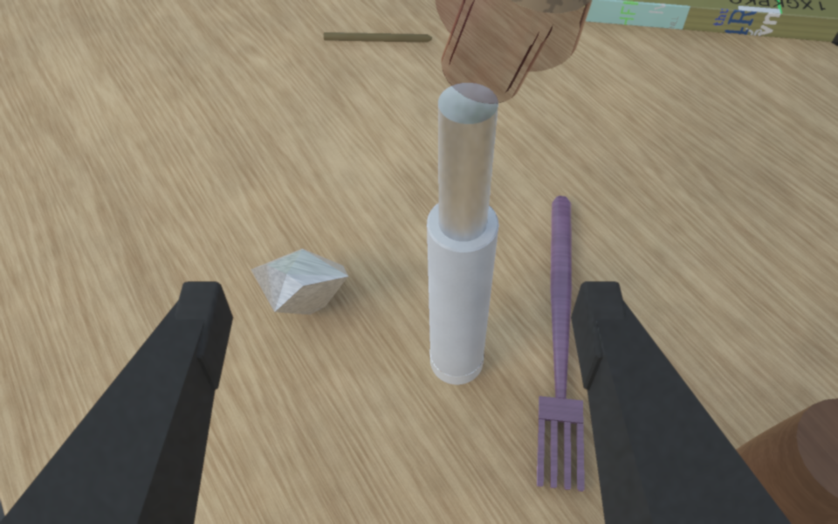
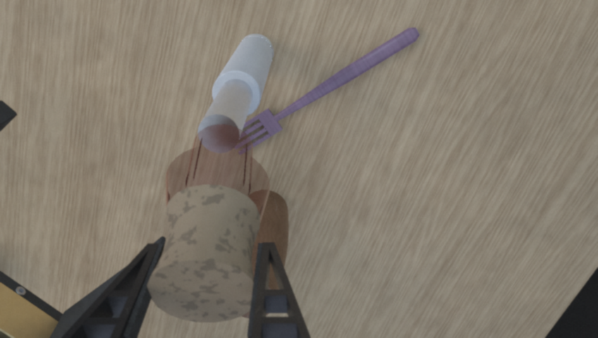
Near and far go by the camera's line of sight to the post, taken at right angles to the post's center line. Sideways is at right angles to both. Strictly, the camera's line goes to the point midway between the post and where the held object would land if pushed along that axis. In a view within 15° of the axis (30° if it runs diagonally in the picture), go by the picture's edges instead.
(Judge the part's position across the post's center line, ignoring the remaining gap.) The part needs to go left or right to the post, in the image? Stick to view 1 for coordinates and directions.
Left
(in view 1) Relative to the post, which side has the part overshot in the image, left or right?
Right
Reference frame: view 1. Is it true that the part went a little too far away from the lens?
Yes
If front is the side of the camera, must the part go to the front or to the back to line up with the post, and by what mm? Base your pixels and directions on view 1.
To the front, 1.8 mm.
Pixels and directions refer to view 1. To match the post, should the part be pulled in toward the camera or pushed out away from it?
Pulled in
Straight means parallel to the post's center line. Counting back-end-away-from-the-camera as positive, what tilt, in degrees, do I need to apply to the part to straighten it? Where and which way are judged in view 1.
8 degrees
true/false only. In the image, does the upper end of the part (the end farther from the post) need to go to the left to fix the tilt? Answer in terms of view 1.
true
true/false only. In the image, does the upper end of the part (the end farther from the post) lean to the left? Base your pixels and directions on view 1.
false
